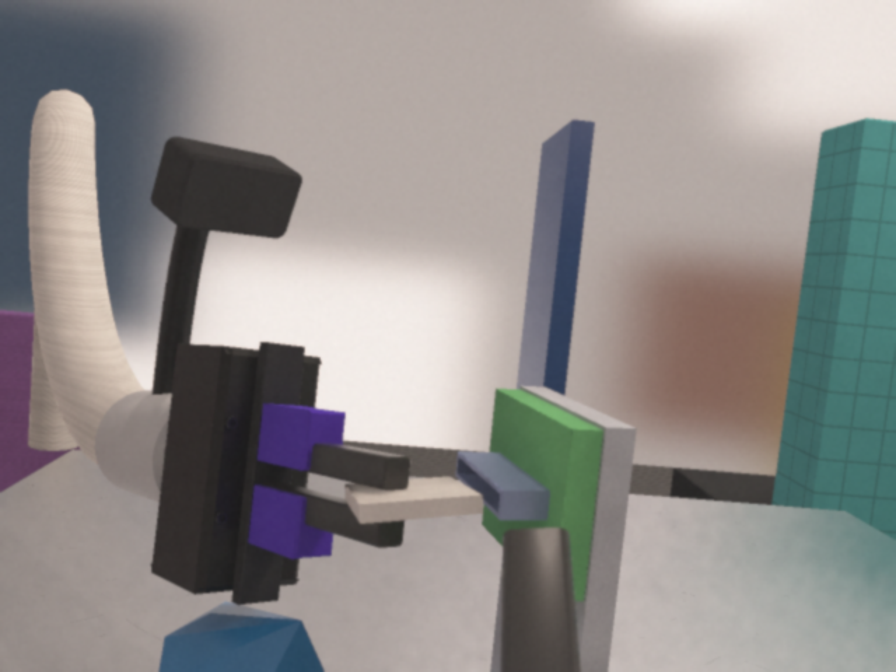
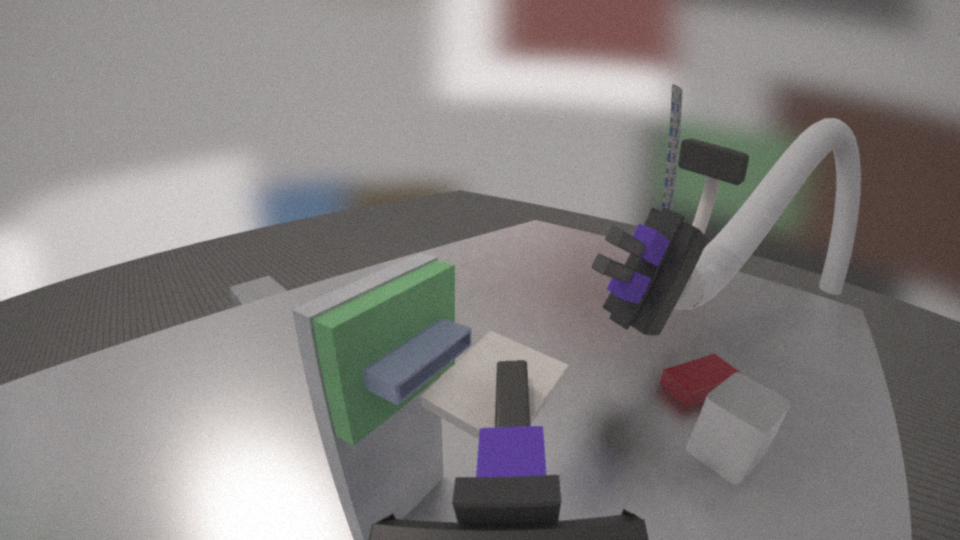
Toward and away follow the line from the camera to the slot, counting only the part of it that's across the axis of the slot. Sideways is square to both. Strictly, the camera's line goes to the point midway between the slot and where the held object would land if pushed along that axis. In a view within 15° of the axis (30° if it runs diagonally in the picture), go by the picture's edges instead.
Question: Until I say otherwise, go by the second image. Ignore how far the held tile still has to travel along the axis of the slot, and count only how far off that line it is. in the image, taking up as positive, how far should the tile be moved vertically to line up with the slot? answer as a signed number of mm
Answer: -1.9 mm
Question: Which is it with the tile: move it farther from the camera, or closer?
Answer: Move it closer to the camera, 5.5 mm.
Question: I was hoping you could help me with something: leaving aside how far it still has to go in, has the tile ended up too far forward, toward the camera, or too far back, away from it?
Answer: back
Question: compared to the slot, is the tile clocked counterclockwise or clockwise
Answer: counterclockwise
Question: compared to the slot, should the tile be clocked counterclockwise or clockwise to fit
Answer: clockwise
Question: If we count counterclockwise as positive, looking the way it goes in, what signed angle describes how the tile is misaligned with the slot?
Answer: 8.7°
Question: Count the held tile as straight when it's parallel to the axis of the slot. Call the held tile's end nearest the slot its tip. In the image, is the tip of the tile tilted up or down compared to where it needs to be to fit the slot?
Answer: up
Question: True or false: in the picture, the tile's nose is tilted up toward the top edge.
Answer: True
